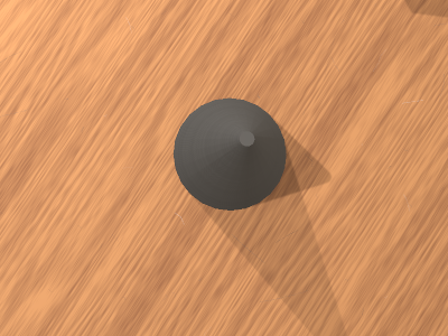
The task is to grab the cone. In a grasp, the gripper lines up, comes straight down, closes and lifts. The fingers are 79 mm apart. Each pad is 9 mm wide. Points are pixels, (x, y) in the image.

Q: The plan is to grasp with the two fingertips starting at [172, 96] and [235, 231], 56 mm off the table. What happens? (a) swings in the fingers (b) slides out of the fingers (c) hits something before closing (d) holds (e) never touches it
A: e
